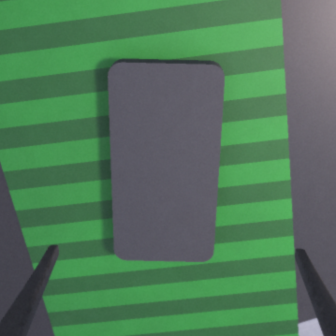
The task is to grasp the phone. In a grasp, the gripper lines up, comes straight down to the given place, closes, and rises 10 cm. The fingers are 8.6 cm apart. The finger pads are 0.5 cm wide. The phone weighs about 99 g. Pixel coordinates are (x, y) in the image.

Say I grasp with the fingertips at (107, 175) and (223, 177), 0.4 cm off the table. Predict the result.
It's held firmly, and lifts cleanly.
